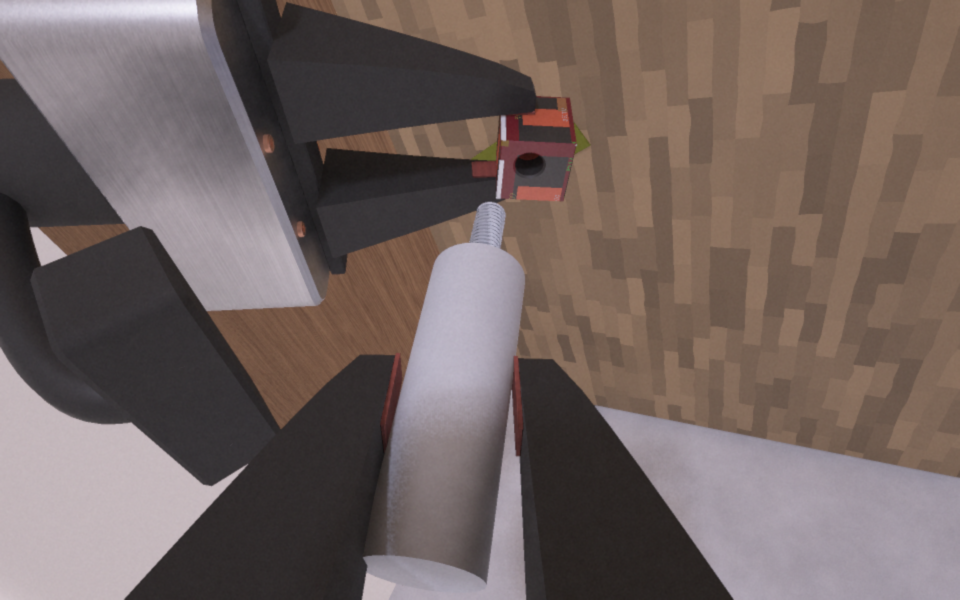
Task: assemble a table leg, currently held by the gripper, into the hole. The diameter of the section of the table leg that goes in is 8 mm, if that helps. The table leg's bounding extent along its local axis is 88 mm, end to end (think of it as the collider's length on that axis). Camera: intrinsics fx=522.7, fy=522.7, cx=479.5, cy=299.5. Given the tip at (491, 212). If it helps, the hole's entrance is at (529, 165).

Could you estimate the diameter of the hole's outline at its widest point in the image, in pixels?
29

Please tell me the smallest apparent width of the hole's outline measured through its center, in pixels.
23

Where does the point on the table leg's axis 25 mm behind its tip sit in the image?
(477, 281)

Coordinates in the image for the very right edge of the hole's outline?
(543, 165)

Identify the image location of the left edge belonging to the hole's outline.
(514, 166)

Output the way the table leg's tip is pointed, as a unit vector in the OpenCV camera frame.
[0.14, -0.76, 0.64]

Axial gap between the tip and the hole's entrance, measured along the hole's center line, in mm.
29 mm

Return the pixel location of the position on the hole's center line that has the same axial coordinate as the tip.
(533, 233)

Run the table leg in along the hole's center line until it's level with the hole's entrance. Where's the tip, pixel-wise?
(491, 144)

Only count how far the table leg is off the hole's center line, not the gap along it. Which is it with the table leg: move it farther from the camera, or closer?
Move it farther from the camera, 9 mm.

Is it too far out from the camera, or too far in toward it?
Too far in toward the camera, 9 mm.

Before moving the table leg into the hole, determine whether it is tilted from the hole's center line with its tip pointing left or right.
Right

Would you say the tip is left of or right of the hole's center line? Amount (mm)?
11 mm left

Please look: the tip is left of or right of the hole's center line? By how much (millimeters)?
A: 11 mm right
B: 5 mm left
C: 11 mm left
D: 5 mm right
C

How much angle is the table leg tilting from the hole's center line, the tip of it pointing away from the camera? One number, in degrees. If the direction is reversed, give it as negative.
4
